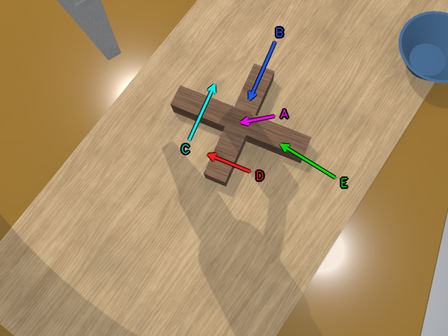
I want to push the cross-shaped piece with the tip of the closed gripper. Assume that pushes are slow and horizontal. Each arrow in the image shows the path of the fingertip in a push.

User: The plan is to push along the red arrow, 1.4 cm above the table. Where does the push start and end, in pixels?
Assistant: From [249, 171] to [208, 154]

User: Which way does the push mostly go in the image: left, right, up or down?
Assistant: left

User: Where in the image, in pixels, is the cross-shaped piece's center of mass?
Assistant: [240, 124]

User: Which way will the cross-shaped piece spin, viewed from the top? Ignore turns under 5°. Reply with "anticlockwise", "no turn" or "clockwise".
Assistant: clockwise
